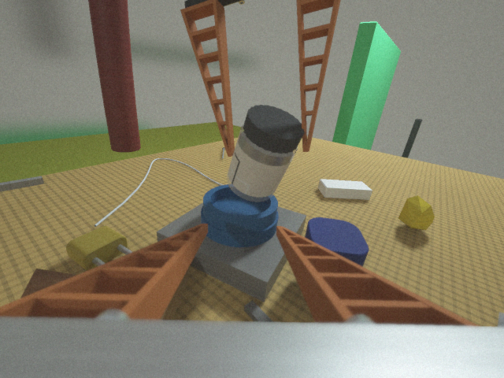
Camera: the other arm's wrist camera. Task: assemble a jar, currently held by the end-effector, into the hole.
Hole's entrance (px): (241, 199)
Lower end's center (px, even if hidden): (250, 183)
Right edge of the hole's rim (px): (270, 201)
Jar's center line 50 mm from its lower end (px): (269, 137)
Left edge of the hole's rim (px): (210, 196)
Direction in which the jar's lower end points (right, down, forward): [-0.29, 0.67, 0.68]
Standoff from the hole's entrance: 14 mm
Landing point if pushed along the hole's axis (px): (249, 197)
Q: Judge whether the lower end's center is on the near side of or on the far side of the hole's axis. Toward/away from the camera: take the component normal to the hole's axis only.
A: Far side
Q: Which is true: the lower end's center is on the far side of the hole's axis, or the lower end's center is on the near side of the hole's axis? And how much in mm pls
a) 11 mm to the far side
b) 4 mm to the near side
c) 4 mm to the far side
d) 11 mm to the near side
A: c
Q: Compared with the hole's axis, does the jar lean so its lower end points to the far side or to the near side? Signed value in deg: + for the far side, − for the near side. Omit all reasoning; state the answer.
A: 20
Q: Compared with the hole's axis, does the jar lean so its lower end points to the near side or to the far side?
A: Far side
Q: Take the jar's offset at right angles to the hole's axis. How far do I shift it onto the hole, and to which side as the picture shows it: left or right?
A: 8 mm to the left
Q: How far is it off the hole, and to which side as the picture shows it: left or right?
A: 8 mm to the right
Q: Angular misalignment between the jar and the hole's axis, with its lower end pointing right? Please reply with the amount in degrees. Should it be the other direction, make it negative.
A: -12
